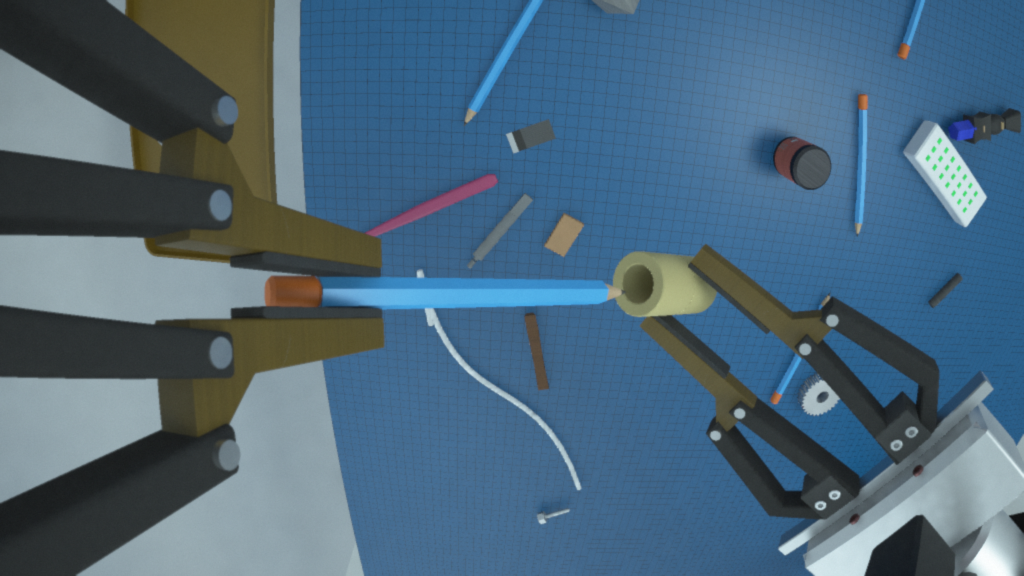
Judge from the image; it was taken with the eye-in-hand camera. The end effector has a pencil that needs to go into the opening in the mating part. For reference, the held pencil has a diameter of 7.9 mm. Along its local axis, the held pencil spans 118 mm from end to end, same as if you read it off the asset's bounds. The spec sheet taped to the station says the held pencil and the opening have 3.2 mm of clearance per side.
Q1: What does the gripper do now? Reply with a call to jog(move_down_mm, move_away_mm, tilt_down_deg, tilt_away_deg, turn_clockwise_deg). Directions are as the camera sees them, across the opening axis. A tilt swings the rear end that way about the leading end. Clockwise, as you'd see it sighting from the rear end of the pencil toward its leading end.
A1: jog(-2.9, 3.3, 0, 0, 0)
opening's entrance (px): [637, 284]
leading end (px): [624, 292]
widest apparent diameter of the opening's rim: 39 px
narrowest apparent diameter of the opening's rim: 31 px
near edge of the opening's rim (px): [653, 284]
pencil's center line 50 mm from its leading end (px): [512, 292]
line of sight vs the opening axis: 37°
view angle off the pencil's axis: 39°
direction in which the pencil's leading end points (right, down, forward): [0.77, 0.00, 0.63]
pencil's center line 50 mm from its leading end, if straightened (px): [512, 292]
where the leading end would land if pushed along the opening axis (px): [644, 292]
